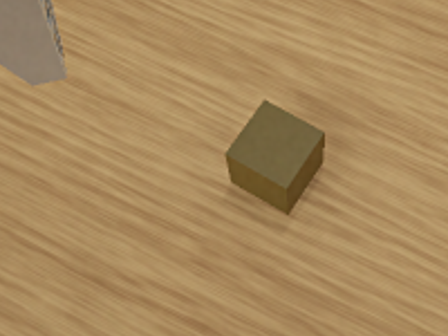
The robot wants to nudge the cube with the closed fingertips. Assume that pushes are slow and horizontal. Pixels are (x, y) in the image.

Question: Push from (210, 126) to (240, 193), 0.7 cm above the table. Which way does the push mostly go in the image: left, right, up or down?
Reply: down

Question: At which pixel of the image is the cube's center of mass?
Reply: (276, 157)

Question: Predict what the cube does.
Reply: It slides, and turns counterclockwise by about 40° (seen from above).
